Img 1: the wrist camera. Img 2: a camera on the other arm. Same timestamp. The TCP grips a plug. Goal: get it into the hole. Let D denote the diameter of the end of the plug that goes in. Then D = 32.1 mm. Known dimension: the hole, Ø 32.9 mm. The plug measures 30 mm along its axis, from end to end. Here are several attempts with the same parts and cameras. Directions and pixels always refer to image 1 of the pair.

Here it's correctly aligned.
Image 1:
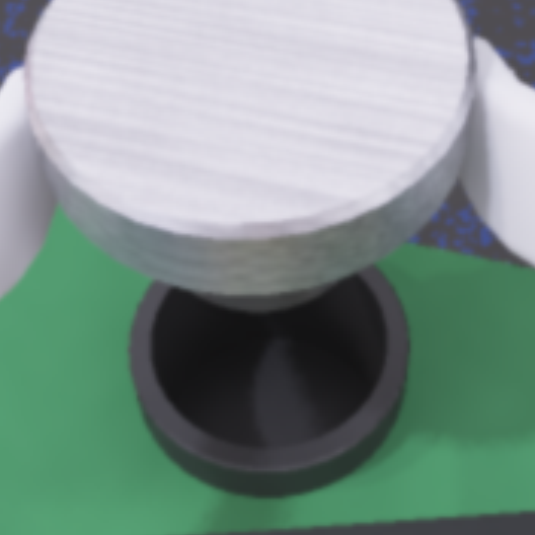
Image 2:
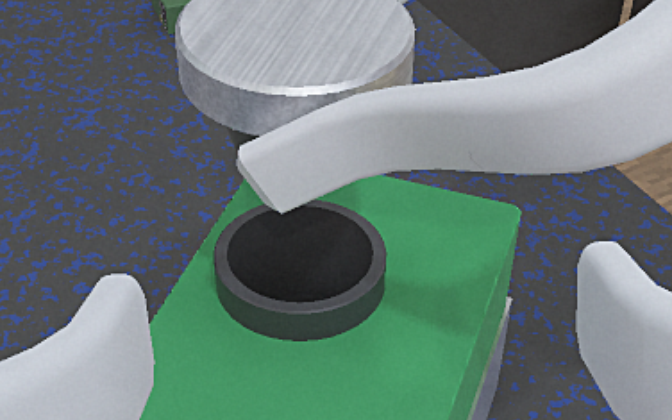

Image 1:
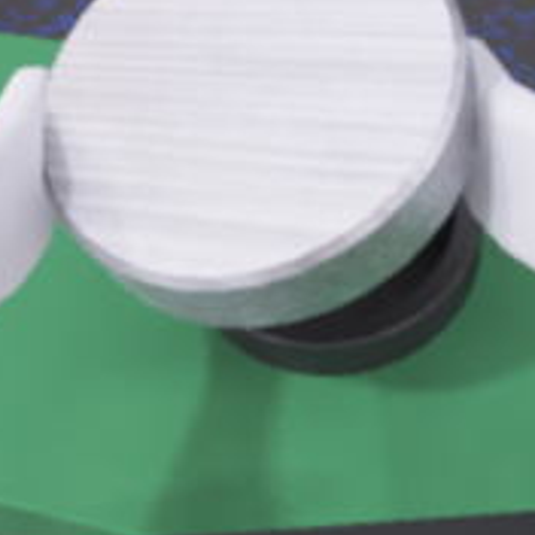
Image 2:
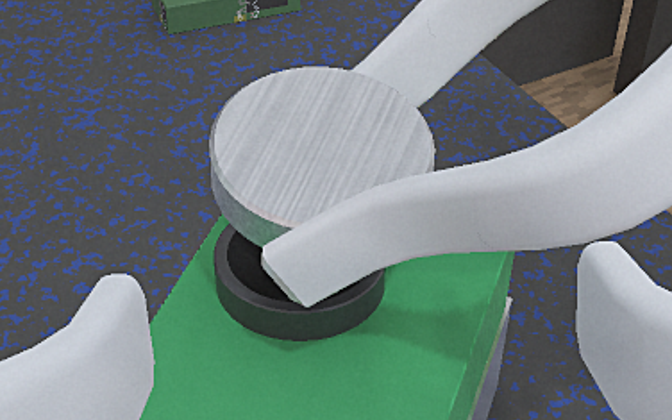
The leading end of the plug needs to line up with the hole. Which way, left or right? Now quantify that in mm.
Right, 1.0 mm

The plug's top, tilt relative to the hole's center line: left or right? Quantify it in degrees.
Left, 10°

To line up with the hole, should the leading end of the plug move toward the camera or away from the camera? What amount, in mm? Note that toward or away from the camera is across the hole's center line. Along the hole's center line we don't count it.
Away, 3.8 mm

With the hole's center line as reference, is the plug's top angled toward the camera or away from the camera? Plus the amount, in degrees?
Toward, 2°

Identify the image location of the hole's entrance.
(326, 204)

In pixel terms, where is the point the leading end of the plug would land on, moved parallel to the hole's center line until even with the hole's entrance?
(323, 231)

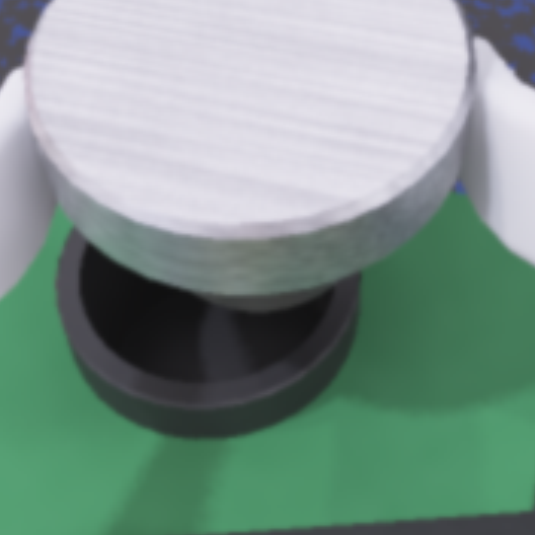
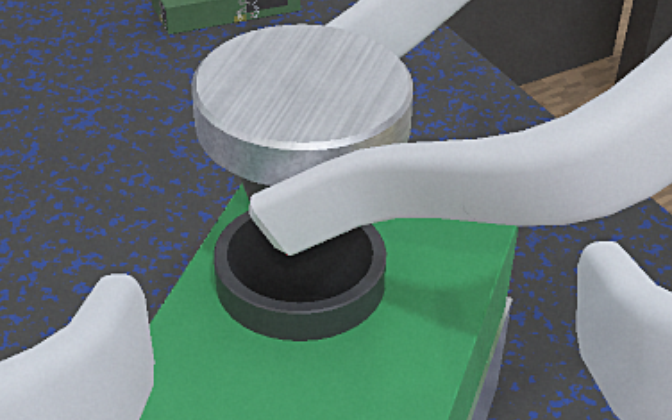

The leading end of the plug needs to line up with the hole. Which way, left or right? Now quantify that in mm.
Left, 7.0 mm

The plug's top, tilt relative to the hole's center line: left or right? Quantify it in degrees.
0°

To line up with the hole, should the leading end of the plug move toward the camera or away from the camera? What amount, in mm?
Away, 1.4 mm

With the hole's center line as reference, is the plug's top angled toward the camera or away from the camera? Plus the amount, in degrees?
0°

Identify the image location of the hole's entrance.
(207, 267)

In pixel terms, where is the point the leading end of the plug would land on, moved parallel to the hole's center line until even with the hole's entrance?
(264, 270)

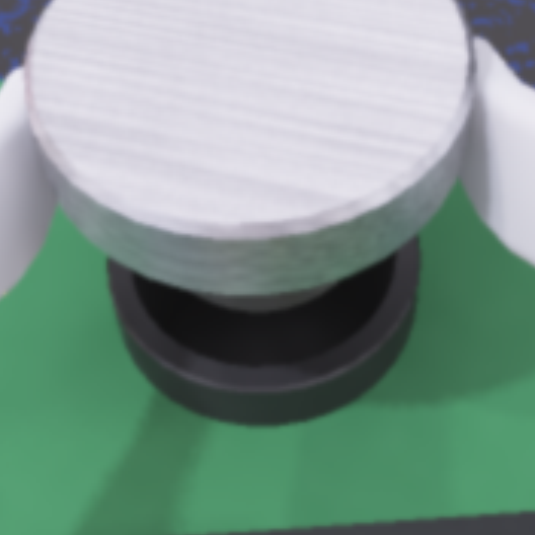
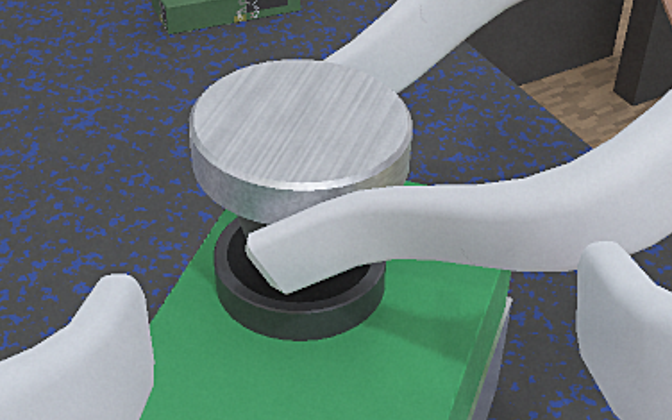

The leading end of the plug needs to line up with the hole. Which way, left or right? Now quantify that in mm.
0.0 mm

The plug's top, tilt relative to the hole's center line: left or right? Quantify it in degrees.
0°

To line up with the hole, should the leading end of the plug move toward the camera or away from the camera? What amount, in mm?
Away, 0.3 mm

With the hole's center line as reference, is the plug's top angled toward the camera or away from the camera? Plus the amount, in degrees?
Toward, 1°

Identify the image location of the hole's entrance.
(263, 249)

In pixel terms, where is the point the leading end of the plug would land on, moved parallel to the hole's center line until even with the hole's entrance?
(263, 251)

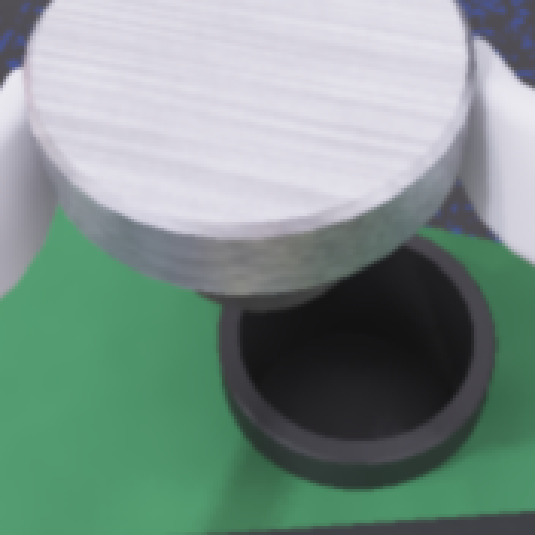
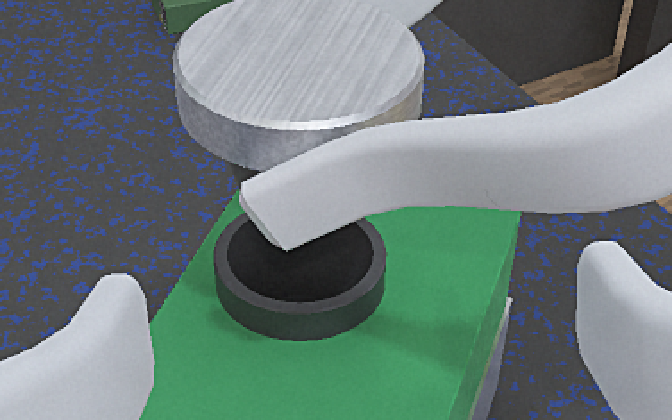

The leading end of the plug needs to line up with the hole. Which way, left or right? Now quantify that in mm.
Right, 12.0 mm

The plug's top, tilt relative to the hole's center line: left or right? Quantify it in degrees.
0°

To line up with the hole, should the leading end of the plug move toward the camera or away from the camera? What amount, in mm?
Away, 1.6 mm

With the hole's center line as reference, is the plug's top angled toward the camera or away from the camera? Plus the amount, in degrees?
0°

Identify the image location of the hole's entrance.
(355, 331)

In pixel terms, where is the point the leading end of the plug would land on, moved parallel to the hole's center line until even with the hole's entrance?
(269, 342)

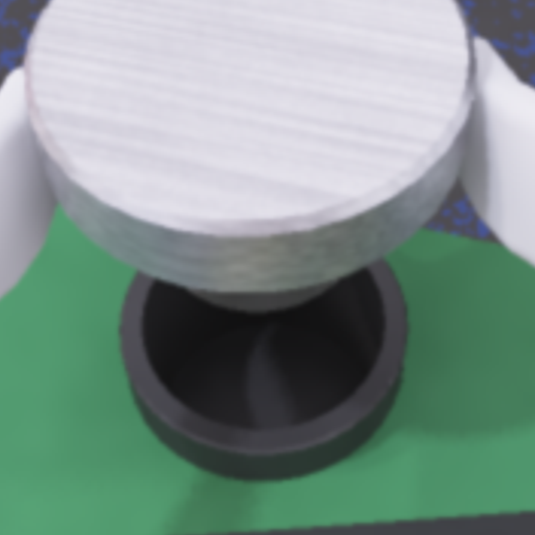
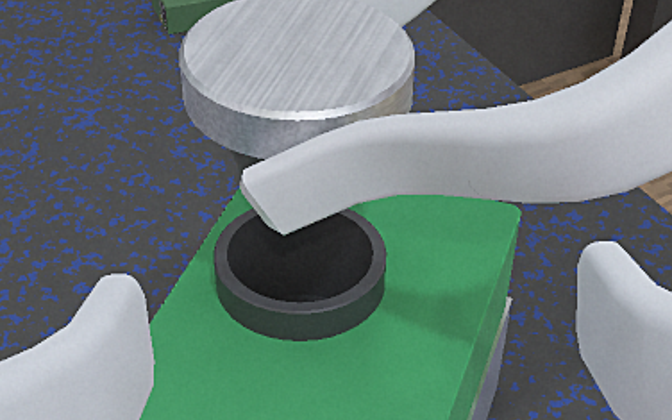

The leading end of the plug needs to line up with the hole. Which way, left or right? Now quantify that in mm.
Left, 0.1 mm

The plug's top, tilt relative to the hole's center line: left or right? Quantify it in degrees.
0°

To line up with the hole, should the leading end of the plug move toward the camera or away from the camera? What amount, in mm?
Away, 0.3 mm

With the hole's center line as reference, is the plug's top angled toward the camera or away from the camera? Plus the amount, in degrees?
0°

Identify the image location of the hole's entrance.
(263, 317)

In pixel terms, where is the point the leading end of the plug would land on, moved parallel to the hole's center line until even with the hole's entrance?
(264, 319)
